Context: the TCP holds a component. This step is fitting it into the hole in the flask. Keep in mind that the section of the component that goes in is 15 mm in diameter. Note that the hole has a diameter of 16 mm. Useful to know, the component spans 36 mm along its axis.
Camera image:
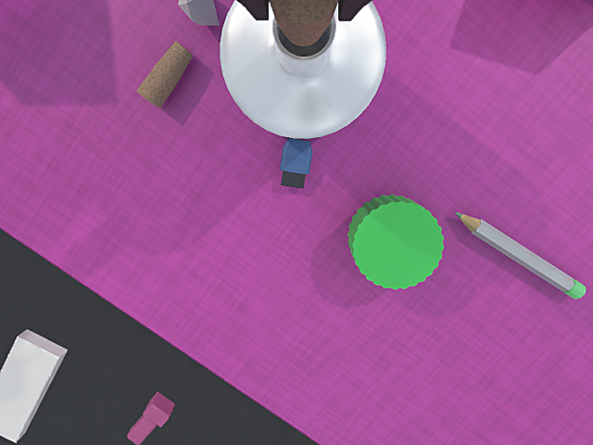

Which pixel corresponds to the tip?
(303, 24)
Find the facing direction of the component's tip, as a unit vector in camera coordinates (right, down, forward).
[0.01, -0.20, 0.98]
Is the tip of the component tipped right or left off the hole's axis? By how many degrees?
0°
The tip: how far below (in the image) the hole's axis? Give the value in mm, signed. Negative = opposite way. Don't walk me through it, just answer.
-0.2
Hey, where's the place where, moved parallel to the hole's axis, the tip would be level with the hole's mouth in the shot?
(303, 26)
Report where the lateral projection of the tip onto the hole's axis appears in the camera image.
(304, 25)
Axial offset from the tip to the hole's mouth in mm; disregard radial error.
Unclear when looking along the axis: probably 0 to 6 mm. A side view would settle it.
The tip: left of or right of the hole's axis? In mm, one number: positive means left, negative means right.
0.2
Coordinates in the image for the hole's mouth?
(304, 27)
